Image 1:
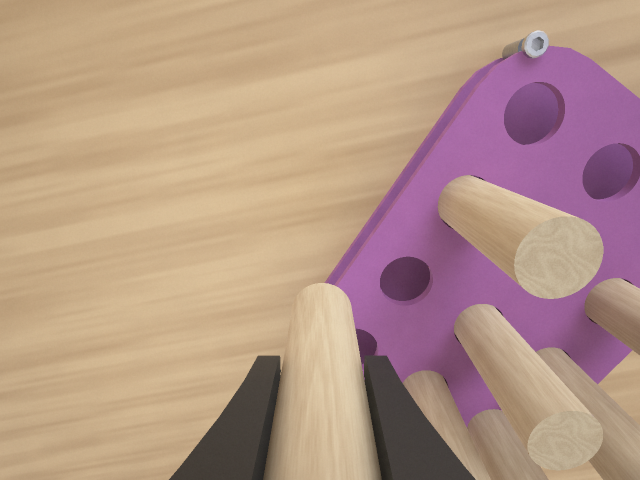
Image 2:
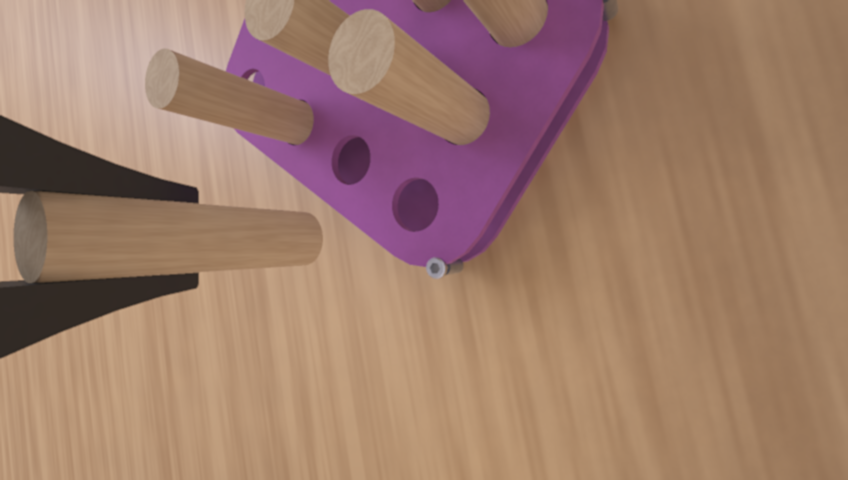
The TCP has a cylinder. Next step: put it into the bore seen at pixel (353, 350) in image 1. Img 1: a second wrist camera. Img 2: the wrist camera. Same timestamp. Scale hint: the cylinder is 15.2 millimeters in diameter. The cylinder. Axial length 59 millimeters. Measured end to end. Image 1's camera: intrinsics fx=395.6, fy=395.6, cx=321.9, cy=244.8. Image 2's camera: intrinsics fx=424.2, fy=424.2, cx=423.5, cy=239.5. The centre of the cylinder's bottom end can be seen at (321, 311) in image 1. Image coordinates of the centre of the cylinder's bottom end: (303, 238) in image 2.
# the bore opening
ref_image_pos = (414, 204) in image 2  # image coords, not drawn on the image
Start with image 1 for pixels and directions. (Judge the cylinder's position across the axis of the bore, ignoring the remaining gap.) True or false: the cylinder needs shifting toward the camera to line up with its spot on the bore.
False

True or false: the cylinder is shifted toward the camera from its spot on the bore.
True

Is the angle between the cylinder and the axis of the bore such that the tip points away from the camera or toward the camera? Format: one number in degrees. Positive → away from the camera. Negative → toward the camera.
2
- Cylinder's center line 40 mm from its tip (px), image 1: (322, 420)
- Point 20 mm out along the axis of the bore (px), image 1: (358, 391)
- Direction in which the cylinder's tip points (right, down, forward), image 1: [0.00, -0.27, 0.96]
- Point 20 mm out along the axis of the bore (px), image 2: (375, 199)
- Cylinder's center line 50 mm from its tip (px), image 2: (93, 237)
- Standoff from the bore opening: 20.2 mm
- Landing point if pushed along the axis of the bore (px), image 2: (349, 238)
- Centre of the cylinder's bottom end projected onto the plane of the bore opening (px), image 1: (321, 279)

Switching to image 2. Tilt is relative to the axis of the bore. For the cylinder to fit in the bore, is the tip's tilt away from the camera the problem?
No

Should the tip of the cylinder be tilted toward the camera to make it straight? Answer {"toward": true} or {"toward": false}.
{"toward": false}

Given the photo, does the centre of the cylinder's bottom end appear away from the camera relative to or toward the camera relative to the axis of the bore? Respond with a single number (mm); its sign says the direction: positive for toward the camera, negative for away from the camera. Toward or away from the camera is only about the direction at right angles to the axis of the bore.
-23.8
